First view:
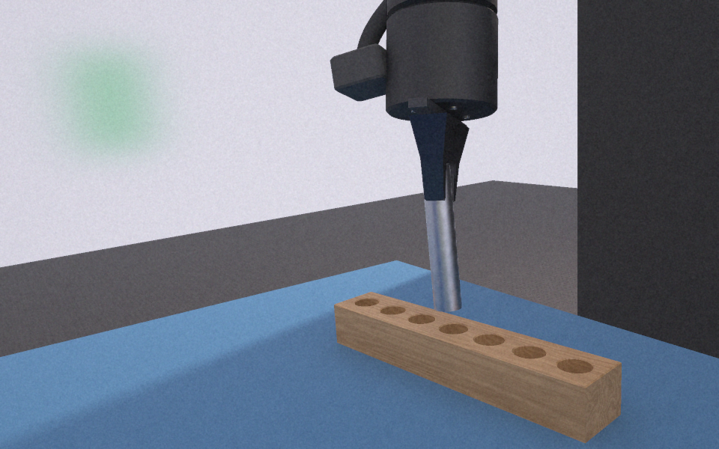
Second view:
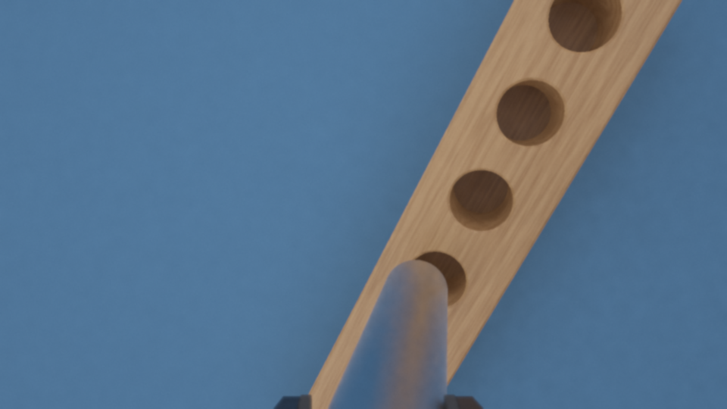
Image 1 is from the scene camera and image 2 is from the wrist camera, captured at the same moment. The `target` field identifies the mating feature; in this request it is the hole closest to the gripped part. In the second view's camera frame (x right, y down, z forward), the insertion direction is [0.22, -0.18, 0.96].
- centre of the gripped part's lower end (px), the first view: (448,307)
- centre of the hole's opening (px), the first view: (453,328)
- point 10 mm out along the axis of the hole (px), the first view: (453,314)
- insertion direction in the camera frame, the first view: [0.07, 0.98, 0.20]
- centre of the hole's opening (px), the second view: (435,280)
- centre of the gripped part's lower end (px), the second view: (415,290)
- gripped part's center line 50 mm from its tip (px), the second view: (400,359)
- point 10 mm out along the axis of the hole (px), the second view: (433,291)
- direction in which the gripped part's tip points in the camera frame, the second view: [0.16, -0.12, 0.98]
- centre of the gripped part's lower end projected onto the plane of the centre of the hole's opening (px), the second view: (421,273)
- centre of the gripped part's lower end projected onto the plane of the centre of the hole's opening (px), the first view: (449,330)
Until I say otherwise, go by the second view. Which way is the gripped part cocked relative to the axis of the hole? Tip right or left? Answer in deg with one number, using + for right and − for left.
-2
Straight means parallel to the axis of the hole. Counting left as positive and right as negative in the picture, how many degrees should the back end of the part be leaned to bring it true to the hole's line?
2°
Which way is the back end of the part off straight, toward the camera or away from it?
Toward the camera, by 4°.
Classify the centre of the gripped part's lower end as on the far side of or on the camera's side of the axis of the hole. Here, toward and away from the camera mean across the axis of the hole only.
camera's side
